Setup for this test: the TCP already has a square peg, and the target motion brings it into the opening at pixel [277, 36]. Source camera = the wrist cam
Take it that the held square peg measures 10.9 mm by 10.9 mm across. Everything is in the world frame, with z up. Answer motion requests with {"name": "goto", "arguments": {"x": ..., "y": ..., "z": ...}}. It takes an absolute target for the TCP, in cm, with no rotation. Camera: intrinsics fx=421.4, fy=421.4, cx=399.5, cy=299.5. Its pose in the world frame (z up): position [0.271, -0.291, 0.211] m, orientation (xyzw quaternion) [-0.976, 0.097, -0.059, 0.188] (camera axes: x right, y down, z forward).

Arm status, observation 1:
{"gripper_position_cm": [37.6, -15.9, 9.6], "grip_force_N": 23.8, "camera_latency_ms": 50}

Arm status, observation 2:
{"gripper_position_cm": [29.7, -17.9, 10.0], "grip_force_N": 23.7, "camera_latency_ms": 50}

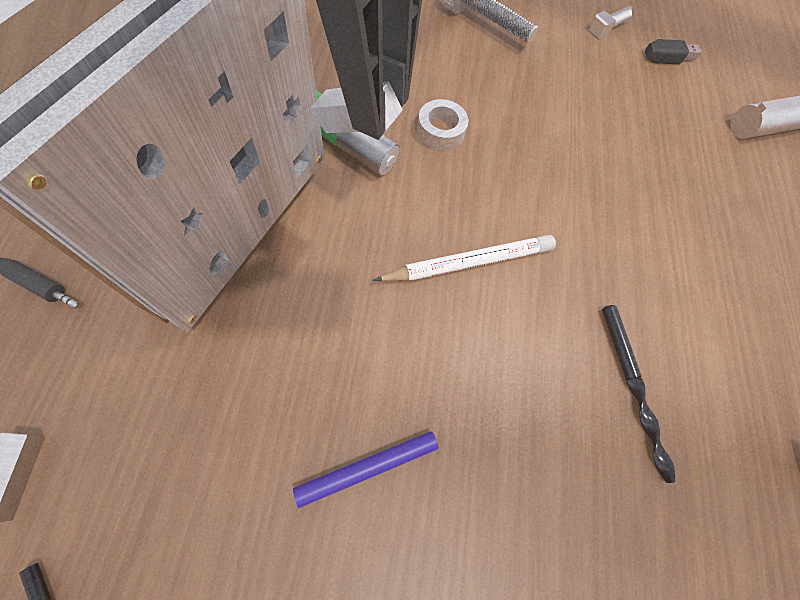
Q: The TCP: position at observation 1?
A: [37.6, -15.9, 9.6]

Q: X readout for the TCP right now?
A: 29.7 cm

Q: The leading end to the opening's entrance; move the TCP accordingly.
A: {"name": "goto", "arguments": {"x": 28.4, "y": -15.5, "z": 11.4}}
